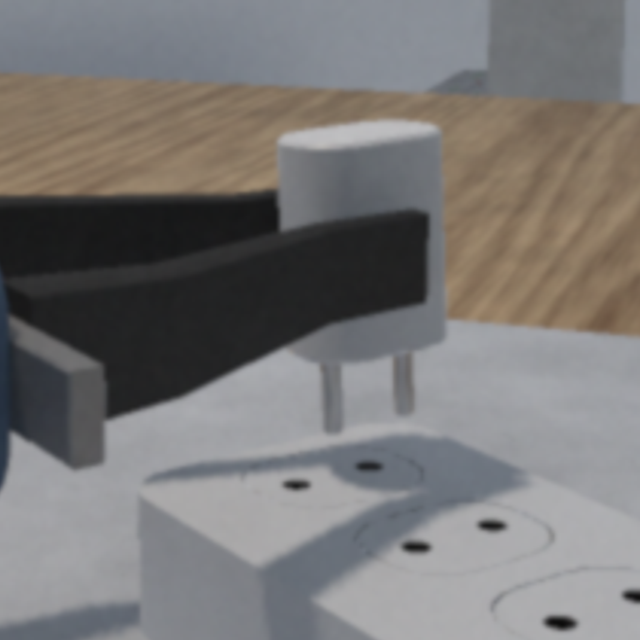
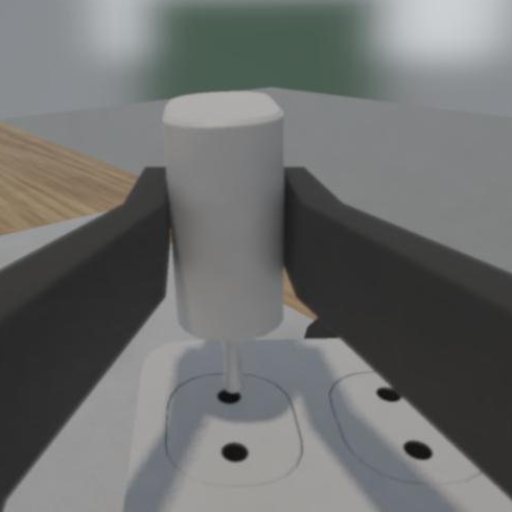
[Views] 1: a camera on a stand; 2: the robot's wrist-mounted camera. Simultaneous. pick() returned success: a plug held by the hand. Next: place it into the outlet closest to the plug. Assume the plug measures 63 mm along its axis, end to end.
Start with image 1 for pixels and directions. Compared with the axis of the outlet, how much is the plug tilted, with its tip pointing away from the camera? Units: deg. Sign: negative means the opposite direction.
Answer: -1
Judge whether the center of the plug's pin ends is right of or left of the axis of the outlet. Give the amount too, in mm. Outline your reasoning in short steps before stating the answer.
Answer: Tip at (369, 422), outlet at (333, 475)
Gap along the axis ≈ 9.9 mm
Pushed straight in, it lands at (368, 467)
Its miss has a component of 35.4 px right
Scale that way ≈ 4.7 px/mm
Offset = 35.4 / 4.7 = 7.5 mm
=> Right, 7.5 mm
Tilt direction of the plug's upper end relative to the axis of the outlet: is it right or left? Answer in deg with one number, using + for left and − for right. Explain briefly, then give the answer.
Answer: Tip at (369, 422)
50 mm back along its center line: (361, 192)
If it were straight, that would be at (371, 193)
The difference has a component of 9.5 px left
At about 4.79 px/mm, that's 9.5 / 4.79 = 2.0 mm
Its upper end leans asin(2.0 / 50) = 2° that way, so its tip points right
=> 2
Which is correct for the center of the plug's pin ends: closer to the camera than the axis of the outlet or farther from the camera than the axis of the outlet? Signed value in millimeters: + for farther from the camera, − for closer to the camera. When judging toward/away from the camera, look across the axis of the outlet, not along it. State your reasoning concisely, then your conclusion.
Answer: Image 1: tip at (369, 422), outlet at (333, 475)
Image 2: tip at (230, 363), outlet at (231, 422)
Let g be the gap along the axis, d the offset away from image 1's camera, and s the offset to the right in image 1
s ≈ 7.5 mm
In image 1 it looks 11.1 mm out along the axis: 0.94 g + 0.35 d = 11.1
In image 2 it looks -0.5 mm across the axis (right is positive): -0.85 d + 0.53 s = -0.5
Solving: g = 9.8 mm, d = 5.3 mm
=> 5.3
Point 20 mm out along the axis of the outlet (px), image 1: (334, 384)
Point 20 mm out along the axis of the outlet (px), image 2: (232, 348)
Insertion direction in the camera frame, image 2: [0.01, 0.94, 0.33]
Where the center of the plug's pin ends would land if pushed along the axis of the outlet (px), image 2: (229, 397)
